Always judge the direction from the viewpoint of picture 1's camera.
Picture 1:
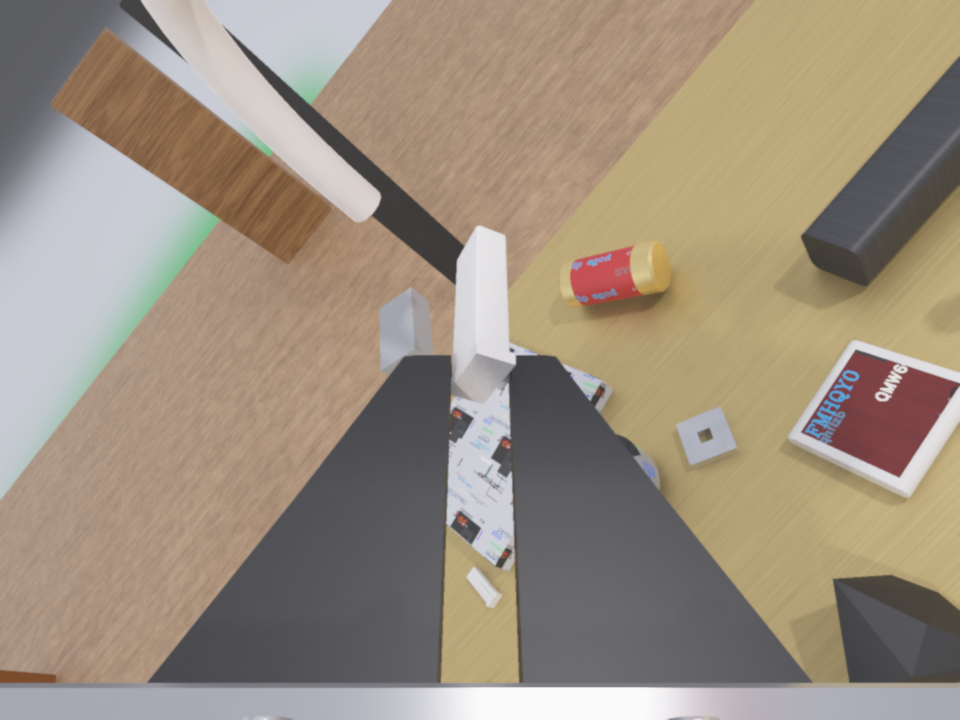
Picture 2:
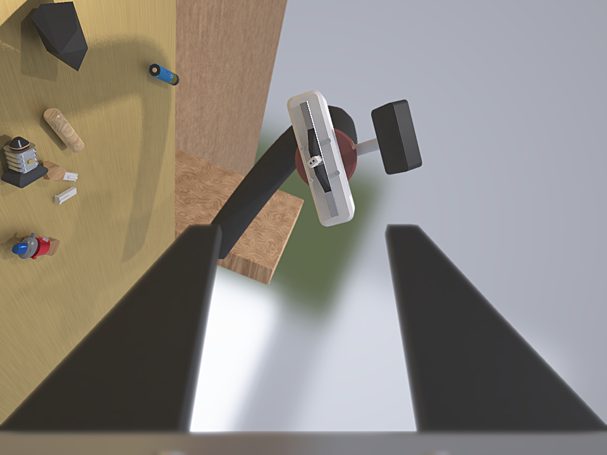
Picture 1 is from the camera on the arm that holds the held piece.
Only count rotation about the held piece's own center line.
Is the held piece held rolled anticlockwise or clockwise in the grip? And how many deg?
clockwise, 25°
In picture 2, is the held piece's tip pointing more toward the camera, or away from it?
toward
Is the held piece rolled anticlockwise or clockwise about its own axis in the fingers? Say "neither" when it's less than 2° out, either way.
clockwise
